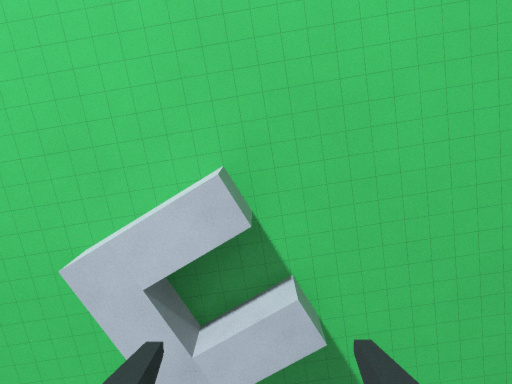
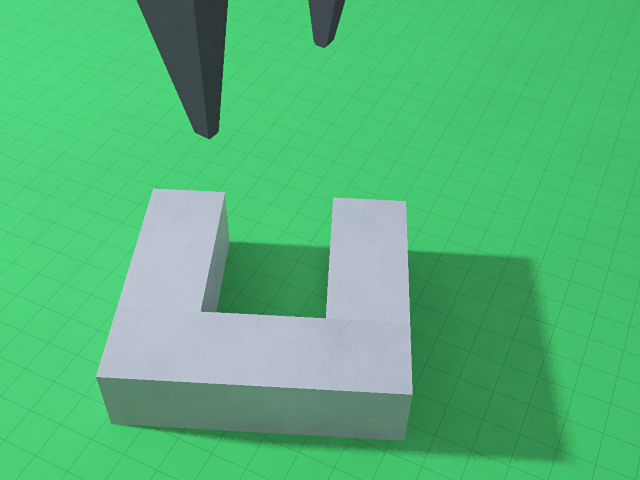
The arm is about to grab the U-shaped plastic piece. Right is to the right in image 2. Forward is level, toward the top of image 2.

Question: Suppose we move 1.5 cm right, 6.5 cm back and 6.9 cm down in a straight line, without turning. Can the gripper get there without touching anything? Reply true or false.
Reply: false
